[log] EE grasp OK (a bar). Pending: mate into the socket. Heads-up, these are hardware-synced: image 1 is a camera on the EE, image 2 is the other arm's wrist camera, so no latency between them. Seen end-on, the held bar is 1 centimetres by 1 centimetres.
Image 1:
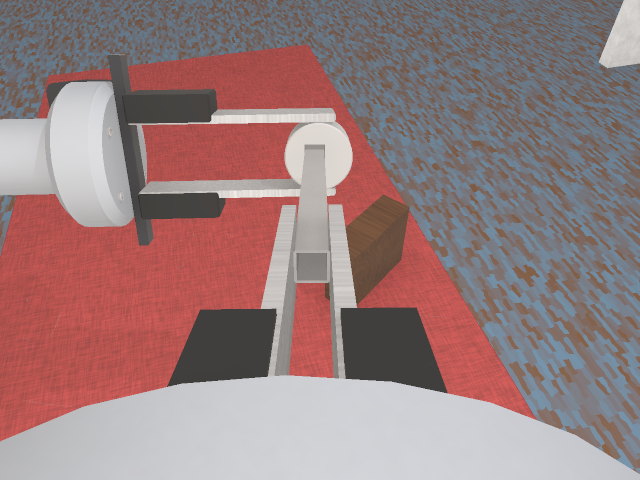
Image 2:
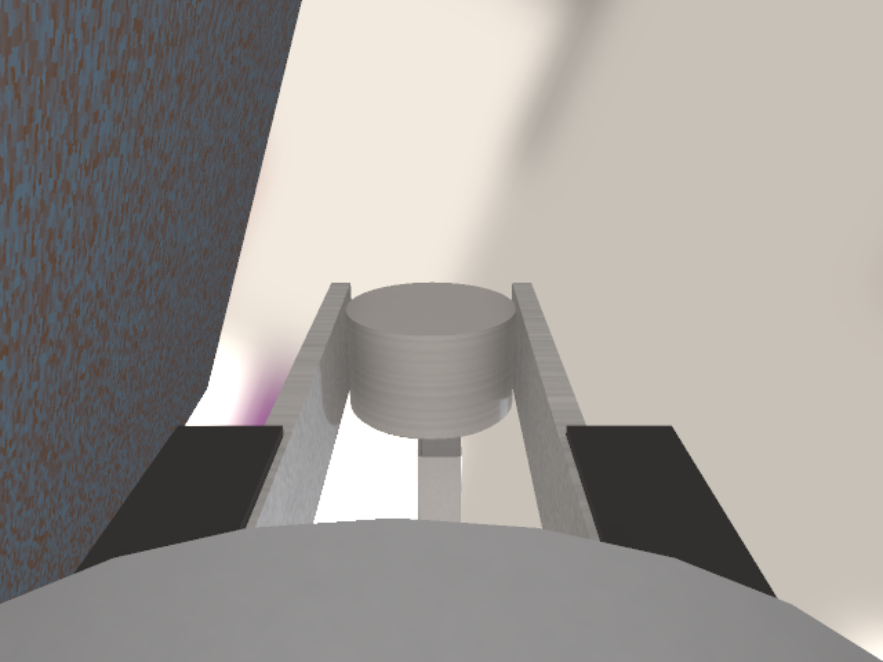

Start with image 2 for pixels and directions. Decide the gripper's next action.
It's lined up and straight, so push it straight in.
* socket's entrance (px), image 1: (314, 154)
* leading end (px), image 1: (314, 159)
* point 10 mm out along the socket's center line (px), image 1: (314, 158)
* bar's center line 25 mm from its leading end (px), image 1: (314, 171)
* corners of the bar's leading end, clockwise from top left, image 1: (304, 149), (324, 149), (324, 168), (305, 168)
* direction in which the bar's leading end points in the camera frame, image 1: [0.00, -0.39, 0.92]
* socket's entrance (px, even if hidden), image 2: (439, 405)
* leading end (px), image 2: (439, 445)
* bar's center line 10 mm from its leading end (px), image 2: (439, 482)
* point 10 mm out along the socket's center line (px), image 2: (439, 444)
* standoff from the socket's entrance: 10.4 mm
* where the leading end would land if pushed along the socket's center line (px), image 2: (439, 405)
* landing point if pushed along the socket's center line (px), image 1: (314, 154)
